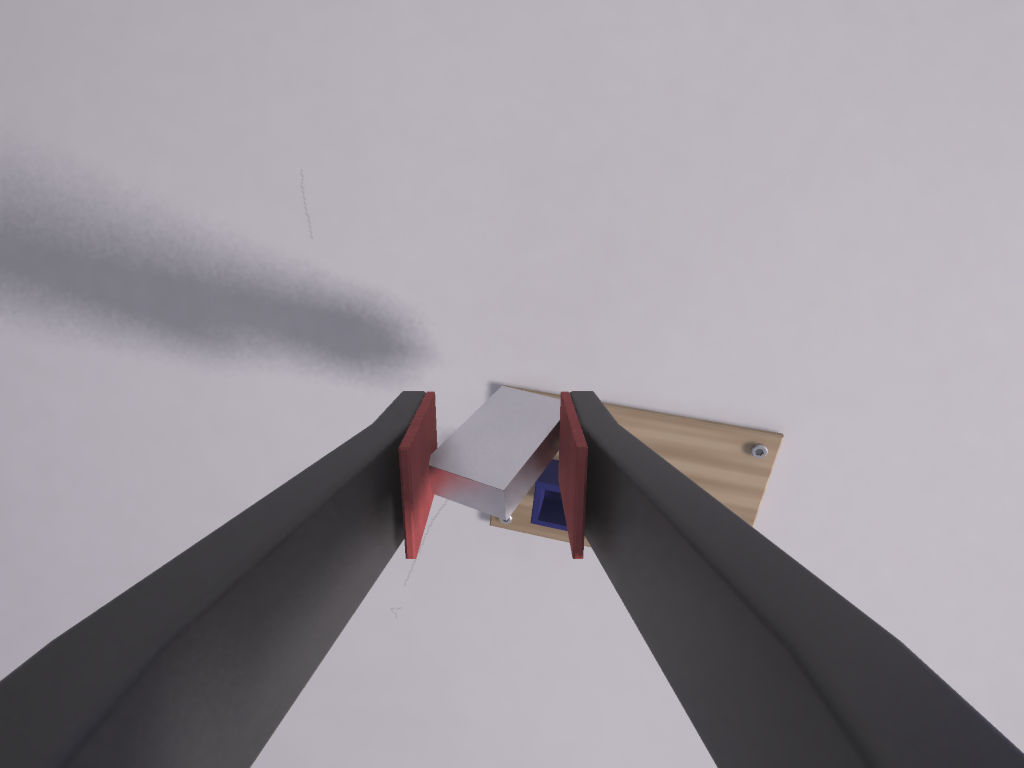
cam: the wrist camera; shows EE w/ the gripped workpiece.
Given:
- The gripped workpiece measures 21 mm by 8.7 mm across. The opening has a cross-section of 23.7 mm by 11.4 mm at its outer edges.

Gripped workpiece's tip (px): (537, 407)
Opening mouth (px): (578, 512)
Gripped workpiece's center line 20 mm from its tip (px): (499, 450)
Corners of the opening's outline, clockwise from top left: (541, 489), (622, 505), (615, 536), (537, 520)
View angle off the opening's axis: 36°
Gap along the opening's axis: 4.9 mm
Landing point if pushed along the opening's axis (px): (540, 399)
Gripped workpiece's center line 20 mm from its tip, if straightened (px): (522, 443)
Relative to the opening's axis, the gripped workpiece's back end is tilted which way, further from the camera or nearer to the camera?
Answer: Further
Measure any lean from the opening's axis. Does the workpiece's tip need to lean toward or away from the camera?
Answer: It needs to lean away from the camera.
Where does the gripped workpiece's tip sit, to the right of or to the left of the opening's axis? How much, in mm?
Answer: 18.7 mm left
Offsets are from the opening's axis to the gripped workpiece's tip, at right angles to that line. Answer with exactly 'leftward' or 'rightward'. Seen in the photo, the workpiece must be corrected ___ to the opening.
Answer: rightward
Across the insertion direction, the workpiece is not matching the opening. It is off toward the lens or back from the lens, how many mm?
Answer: Toward the lens, 32.6 mm.
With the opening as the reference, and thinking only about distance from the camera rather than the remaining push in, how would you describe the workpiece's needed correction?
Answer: Further from the camera
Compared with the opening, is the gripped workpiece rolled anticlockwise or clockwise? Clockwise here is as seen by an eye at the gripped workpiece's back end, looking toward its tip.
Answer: Anticlockwise
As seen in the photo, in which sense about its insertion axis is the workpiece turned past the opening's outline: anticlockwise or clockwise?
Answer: anticlockwise
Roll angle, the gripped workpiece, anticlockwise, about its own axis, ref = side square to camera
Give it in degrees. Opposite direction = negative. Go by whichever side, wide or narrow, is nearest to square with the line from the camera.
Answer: +36
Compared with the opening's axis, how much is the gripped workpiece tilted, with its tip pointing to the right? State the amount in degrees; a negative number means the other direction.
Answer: +15
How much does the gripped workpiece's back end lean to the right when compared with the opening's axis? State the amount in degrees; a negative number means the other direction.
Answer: -15
